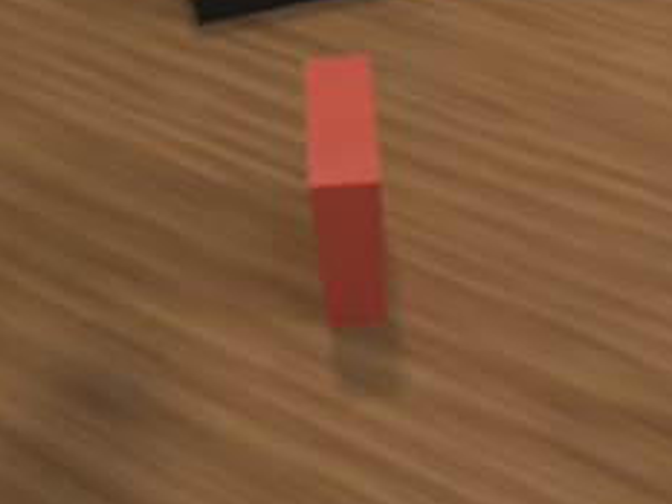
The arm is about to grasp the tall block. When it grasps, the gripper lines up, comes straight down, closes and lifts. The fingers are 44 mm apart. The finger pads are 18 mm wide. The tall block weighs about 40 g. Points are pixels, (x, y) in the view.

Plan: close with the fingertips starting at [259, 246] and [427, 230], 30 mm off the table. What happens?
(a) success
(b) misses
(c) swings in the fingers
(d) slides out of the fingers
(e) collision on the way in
a
